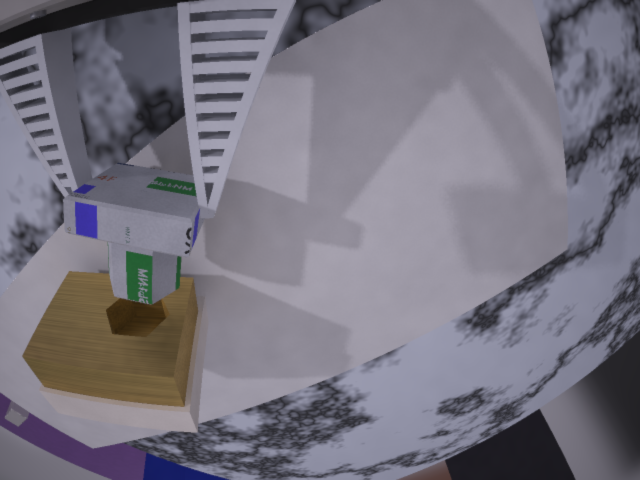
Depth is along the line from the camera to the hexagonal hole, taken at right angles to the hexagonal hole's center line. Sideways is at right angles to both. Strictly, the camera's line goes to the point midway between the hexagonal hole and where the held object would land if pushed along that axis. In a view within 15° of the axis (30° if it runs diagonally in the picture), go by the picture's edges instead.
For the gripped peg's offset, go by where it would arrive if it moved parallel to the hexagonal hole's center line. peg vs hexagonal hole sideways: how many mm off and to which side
6.5 mm, right
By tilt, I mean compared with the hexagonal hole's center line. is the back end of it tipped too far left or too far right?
right
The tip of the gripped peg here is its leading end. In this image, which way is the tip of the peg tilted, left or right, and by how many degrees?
Left, 11 degrees
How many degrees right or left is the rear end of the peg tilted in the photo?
11° right.
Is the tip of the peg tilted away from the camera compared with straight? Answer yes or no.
no
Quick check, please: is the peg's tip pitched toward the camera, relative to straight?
Yes
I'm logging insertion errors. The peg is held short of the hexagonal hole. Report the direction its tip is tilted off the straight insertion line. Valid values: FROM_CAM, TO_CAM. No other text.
TO_CAM
